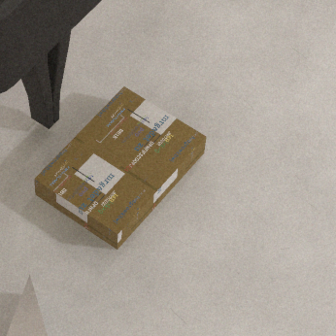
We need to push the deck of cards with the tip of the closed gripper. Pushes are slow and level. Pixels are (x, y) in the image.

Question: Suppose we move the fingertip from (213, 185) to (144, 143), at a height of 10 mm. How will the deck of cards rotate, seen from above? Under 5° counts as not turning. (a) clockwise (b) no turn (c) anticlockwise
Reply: c
